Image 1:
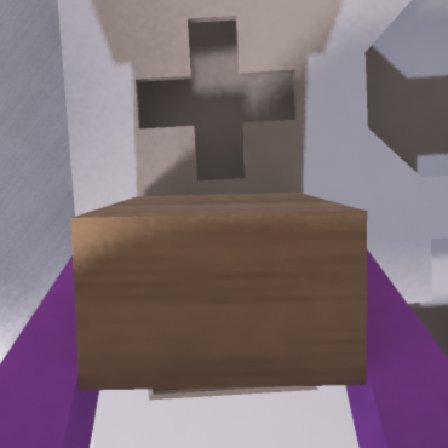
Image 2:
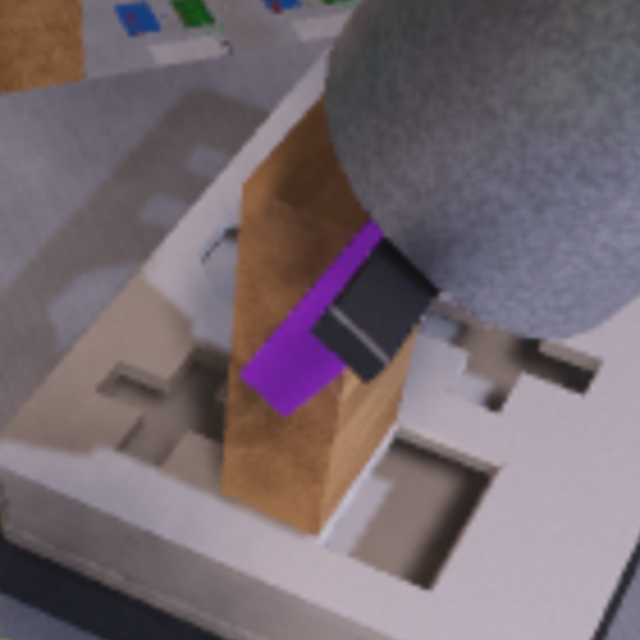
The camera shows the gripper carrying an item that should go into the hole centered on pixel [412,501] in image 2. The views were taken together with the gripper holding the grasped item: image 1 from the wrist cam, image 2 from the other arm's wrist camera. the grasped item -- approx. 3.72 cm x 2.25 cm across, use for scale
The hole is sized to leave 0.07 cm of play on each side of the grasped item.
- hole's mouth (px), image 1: [230, 341]
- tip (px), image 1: [218, 243]
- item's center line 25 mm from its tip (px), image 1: [219, 257]
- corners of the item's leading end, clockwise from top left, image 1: [135, 196], [300, 192], [300, 290], [139, 294]
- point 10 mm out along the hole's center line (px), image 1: [232, 351]
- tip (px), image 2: [310, 455]
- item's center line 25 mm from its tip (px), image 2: [324, 367]
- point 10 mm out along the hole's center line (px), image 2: [420, 468]
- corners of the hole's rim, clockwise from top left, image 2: [397, 422], [499, 463], [428, 587], [322, 542]
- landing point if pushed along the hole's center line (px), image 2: [309, 464]
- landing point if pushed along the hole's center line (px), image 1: [218, 242]

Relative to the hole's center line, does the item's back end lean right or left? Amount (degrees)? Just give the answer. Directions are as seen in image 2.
1 degree right

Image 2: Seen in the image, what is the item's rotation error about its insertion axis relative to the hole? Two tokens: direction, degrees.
clockwise 2

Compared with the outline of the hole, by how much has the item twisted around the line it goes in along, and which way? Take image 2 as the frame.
Clockwise, 2°.

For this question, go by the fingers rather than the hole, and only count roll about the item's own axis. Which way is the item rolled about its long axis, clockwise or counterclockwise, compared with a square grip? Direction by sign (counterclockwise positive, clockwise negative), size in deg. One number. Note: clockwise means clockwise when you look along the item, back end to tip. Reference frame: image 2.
0

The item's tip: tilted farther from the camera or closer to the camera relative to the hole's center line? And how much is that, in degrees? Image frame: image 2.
2 degrees farther

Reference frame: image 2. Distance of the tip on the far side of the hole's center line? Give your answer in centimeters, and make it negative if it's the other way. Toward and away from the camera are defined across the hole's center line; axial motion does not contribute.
0.53

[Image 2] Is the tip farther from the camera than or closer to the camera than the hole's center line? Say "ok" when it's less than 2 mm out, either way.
farther

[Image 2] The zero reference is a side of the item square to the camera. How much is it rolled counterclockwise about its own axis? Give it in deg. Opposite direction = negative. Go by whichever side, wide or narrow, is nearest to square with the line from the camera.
-21
